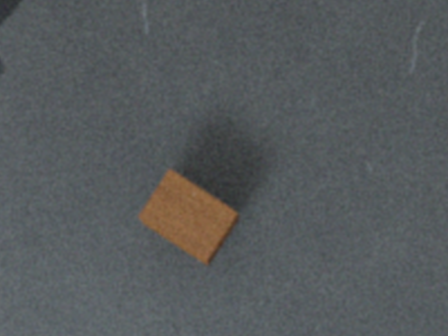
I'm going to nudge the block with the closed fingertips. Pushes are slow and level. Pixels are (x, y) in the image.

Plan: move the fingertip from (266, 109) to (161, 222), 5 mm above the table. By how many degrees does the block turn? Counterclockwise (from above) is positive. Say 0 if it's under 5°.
61
